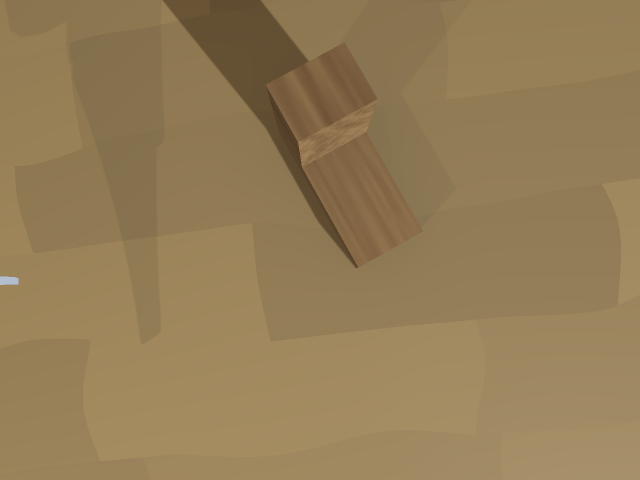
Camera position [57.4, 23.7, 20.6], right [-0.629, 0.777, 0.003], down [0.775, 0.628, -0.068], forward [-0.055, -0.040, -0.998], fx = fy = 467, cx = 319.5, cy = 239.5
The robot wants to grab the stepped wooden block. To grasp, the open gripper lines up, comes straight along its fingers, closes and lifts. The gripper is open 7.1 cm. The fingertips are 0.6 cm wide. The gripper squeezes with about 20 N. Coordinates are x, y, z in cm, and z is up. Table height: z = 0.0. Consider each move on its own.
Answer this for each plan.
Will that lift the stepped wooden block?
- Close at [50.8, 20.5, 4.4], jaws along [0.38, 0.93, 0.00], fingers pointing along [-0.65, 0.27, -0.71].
Yes.
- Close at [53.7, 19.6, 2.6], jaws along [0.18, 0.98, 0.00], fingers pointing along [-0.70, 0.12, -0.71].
Yes.
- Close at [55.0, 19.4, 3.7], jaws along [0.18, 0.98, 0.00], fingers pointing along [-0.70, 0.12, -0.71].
No.
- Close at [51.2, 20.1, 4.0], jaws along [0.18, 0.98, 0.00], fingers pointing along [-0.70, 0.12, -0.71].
Yes.
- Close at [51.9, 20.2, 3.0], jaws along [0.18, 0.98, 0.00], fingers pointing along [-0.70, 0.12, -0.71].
Yes.
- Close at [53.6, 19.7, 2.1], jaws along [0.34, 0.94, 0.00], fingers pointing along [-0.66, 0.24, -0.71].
Yes.
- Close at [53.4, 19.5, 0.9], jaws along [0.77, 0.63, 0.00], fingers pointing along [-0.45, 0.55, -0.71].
No.
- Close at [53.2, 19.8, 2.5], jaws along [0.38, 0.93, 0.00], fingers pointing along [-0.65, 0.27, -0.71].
Yes.
